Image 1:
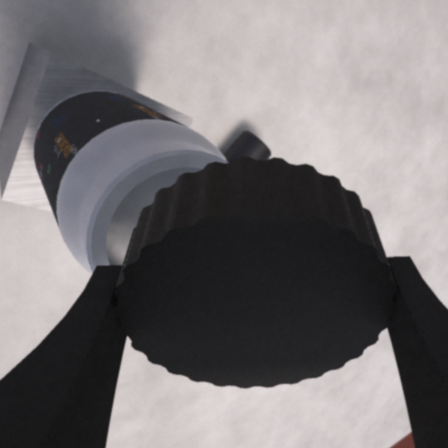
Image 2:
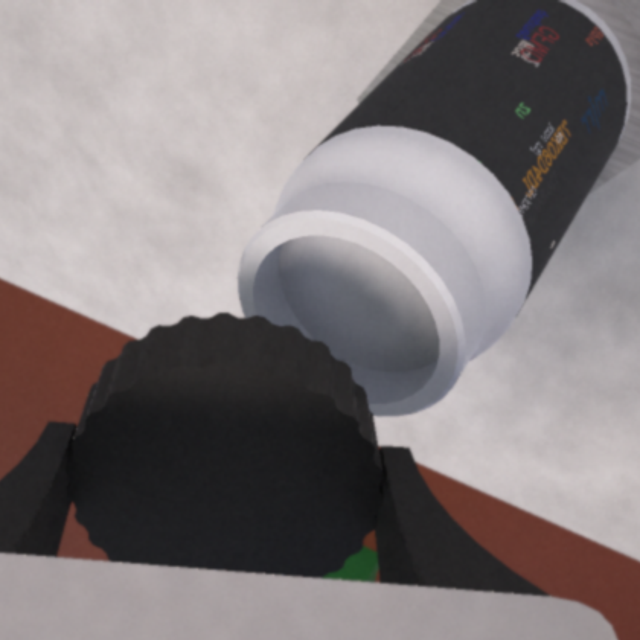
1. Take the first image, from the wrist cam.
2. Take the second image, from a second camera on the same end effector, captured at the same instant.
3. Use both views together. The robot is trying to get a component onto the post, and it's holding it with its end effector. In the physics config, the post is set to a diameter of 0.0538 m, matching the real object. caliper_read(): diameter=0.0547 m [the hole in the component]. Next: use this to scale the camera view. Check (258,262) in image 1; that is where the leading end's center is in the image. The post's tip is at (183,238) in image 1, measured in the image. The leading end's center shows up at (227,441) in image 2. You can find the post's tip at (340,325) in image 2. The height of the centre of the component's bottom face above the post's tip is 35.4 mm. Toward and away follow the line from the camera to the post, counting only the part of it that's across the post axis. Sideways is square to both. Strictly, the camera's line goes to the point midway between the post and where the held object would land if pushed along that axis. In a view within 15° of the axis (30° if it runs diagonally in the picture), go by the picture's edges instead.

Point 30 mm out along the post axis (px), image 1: (226,283)
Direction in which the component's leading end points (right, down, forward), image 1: [-0.08, -0.67, 0.74]
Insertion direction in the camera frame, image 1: [-0.55, -0.38, 0.74]
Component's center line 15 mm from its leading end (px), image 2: (223,490)
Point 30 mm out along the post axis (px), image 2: (270,416)
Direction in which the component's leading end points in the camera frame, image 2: [0.08, -0.61, 0.79]
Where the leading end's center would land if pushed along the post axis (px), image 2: (310,336)
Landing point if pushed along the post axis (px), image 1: (201,212)

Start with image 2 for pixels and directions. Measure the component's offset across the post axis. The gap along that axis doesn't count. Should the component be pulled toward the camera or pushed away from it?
pulled

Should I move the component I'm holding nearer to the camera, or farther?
I should move it nearer.

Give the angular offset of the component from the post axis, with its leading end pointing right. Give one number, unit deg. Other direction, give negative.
-20

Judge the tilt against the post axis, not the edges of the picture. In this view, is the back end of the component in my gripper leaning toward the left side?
No

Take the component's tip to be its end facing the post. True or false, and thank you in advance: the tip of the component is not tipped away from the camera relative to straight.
False

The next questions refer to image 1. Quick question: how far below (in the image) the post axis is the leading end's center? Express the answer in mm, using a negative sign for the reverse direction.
-9.2
